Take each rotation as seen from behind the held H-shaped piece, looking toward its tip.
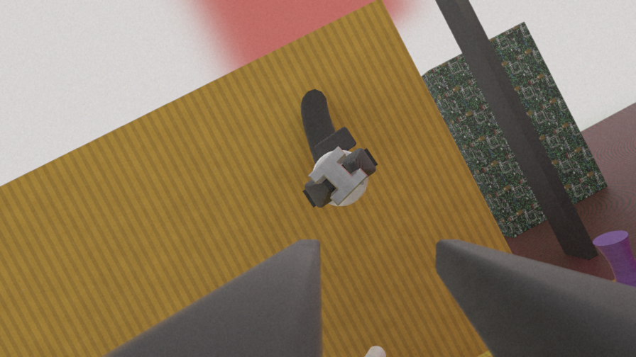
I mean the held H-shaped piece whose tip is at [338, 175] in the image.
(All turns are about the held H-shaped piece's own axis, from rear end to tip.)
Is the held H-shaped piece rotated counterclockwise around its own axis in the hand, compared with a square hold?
no
